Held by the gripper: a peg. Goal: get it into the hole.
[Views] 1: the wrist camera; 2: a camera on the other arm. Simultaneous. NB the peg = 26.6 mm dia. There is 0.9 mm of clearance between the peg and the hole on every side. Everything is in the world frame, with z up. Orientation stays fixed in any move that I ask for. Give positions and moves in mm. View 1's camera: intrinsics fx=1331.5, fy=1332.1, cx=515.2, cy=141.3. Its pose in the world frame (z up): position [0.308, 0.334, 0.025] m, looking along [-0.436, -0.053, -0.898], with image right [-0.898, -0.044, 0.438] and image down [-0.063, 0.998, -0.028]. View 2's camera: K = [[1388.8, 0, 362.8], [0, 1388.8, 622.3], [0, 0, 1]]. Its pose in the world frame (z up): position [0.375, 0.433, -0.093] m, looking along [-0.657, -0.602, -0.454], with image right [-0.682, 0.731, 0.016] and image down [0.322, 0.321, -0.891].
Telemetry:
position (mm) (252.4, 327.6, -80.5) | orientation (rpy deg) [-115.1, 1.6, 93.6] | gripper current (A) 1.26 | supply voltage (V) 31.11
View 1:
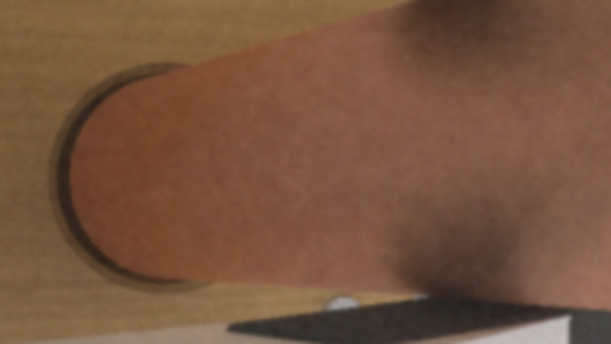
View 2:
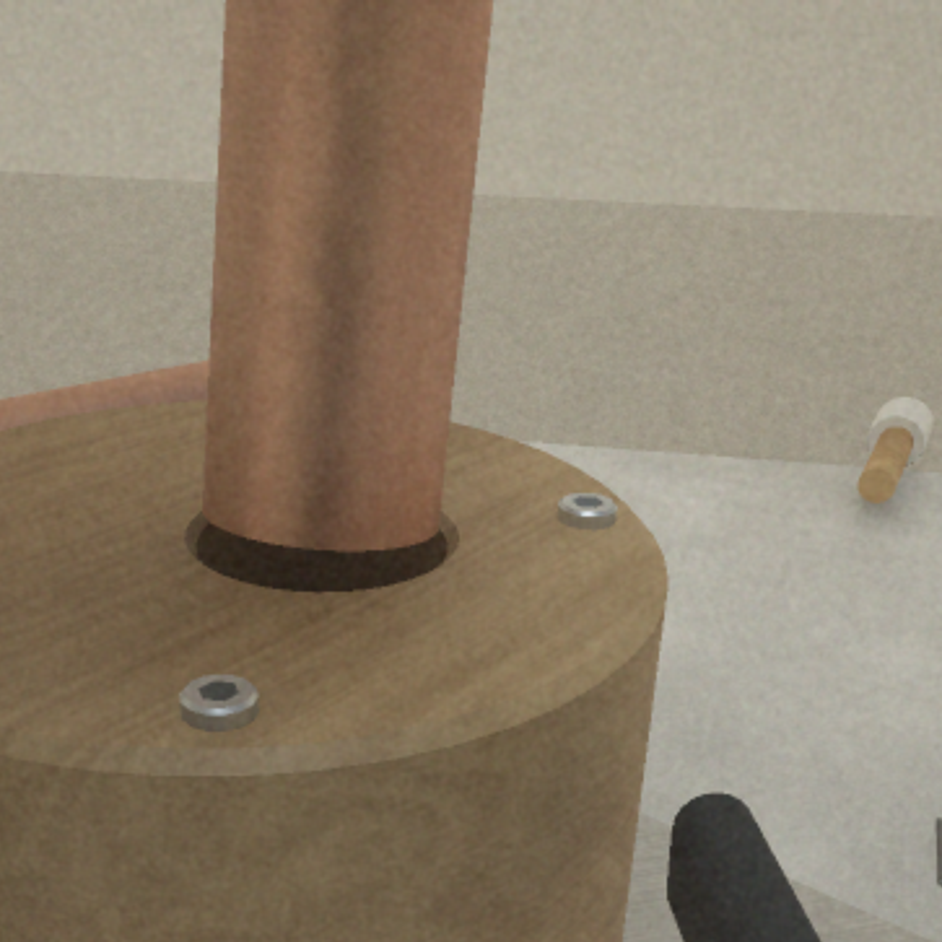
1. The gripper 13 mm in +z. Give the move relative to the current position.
(0.0, 0.0, 13.0)
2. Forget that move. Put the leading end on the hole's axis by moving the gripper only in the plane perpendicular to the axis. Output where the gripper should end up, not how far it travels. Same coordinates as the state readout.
(252.3, 327.7, -80.5)
